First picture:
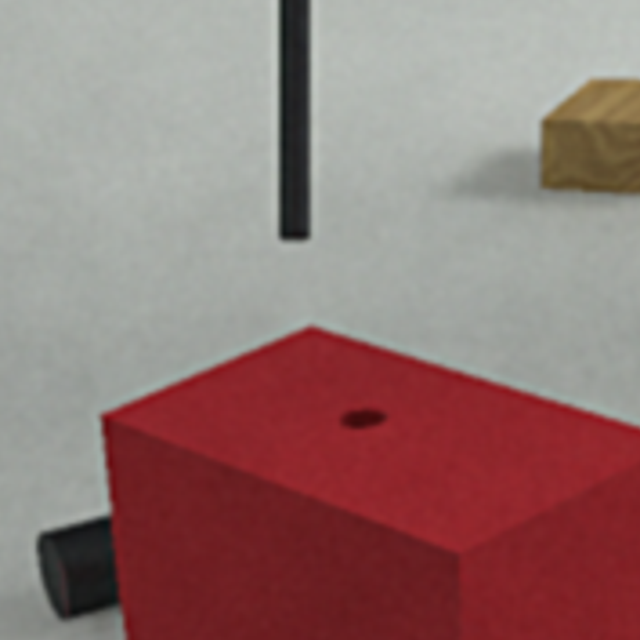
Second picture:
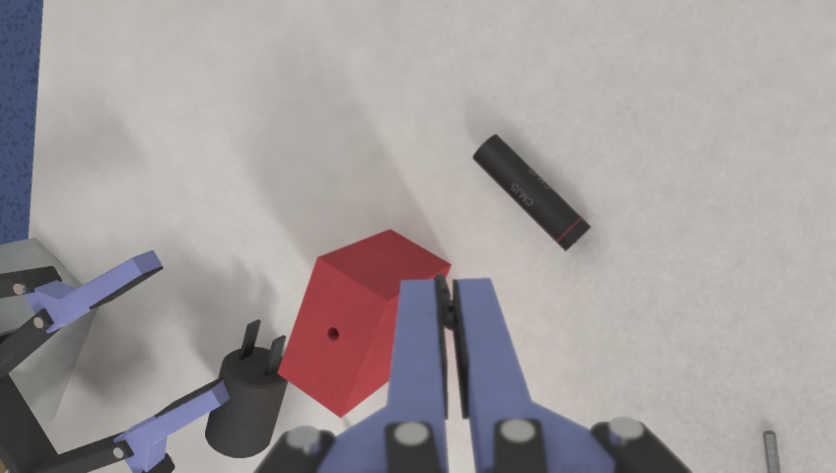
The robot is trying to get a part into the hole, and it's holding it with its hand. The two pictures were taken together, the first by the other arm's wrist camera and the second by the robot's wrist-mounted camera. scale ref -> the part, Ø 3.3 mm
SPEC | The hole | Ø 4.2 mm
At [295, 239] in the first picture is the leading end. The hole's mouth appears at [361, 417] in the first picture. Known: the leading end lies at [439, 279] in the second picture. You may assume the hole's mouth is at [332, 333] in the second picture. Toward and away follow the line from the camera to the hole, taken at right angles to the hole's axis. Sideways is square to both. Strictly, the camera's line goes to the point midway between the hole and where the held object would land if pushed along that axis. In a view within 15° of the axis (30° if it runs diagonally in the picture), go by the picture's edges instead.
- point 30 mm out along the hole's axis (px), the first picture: [346, 65]
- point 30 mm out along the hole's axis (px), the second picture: [269, 370]
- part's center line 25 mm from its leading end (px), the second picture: [443, 293]
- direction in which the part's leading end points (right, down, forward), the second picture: [0.00, -0.07, 1.00]
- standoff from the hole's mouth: 2 mm
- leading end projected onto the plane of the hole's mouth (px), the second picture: [442, 277]
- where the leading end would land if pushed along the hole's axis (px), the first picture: [296, 256]
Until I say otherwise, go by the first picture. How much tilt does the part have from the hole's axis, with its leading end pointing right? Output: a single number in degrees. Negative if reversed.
-3.0
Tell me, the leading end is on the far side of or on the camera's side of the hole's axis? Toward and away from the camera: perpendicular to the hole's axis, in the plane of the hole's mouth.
far side
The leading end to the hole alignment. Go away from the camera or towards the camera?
towards
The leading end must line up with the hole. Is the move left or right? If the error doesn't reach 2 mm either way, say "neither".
right
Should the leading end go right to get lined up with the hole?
yes
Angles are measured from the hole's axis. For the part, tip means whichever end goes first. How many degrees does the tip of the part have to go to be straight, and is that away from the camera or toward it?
28.5°, away from the camera
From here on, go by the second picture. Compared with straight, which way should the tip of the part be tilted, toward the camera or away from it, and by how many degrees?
Toward the camera, 27.7°
